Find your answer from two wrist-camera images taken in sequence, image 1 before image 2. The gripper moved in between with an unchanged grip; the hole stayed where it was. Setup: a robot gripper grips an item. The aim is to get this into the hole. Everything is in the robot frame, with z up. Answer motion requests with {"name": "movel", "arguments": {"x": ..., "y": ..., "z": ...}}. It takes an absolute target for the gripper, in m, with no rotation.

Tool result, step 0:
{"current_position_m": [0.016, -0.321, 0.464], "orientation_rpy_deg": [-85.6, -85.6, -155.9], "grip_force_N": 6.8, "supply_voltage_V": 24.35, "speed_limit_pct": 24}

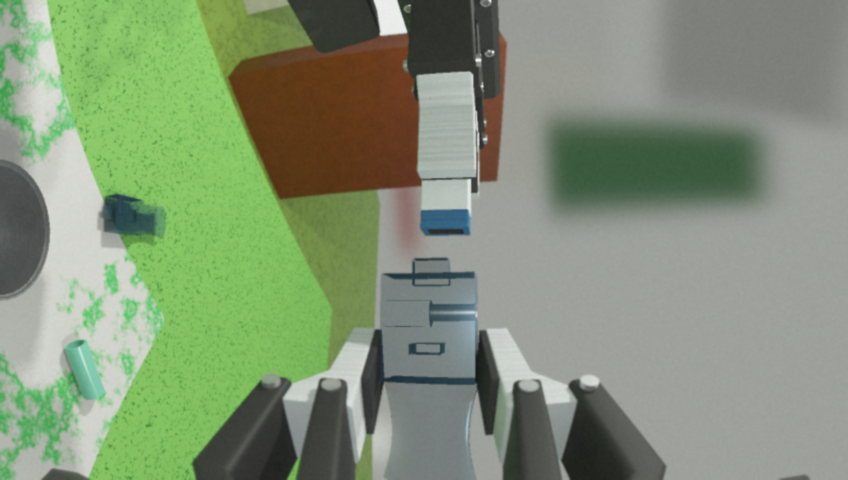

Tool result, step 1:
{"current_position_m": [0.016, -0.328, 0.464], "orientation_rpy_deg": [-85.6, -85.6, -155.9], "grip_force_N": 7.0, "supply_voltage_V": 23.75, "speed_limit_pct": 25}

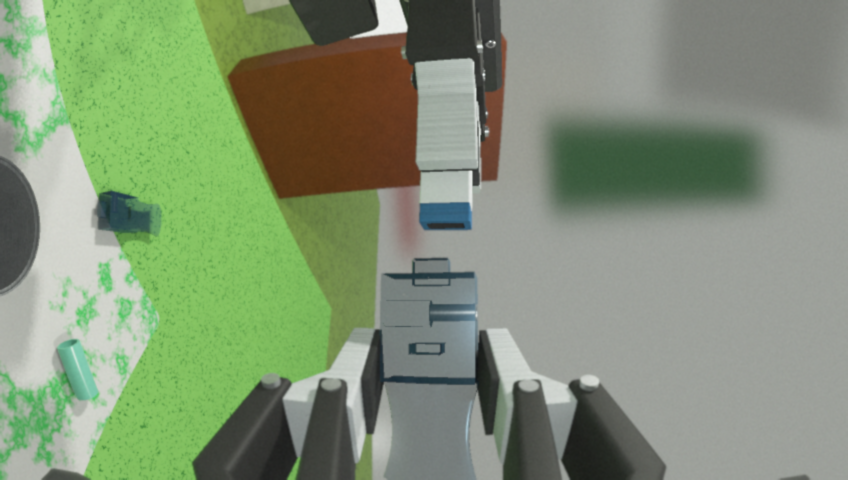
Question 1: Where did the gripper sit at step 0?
[0.016, -0.321, 0.464]

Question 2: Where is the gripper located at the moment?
[0.016, -0.328, 0.464]
